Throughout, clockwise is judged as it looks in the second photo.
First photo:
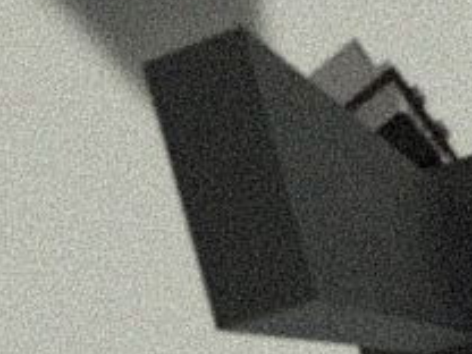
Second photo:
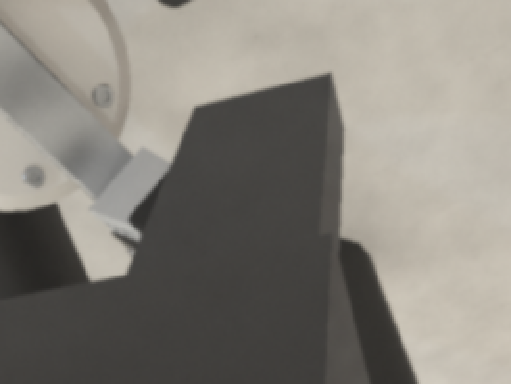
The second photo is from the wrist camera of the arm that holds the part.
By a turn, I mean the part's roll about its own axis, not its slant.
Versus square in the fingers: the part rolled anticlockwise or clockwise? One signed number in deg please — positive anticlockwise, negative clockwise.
20.1
